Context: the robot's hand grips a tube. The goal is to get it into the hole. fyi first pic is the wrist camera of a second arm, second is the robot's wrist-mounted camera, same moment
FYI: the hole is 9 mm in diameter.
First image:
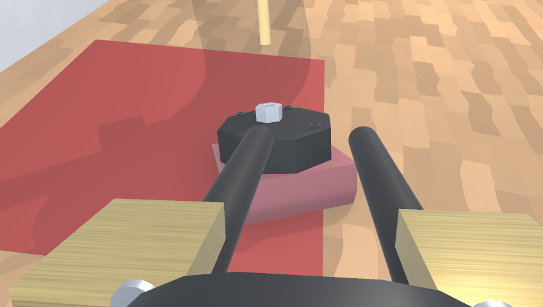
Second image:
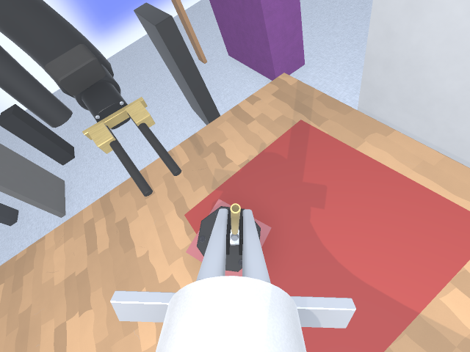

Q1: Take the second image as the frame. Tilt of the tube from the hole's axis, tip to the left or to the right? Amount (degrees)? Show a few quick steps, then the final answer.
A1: Tip at [234, 231]
50 mm back along its center line: [235, 219]
If it were straight, that would be at [235, 219]
The difference has a component of 0.0 px to the left
At about 1.31 px/mm, that's 0.0 / 1.31 = 0.0 mm
Its rear end leans asin(0.0 / 50) = 0° that way
So: 0°
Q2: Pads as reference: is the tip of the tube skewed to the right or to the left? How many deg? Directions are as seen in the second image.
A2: 0°
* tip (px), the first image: [265, 44]
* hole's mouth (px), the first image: [268, 105]
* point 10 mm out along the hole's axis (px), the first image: [267, 90]
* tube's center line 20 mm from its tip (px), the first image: [263, 10]
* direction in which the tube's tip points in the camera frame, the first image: [0.06, 0.93, 0.35]
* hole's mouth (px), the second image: [234, 236]
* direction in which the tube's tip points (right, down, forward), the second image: [-0.01, 0.41, 0.91]
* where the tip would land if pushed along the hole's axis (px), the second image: [234, 237]
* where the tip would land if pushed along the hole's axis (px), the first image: [269, 105]
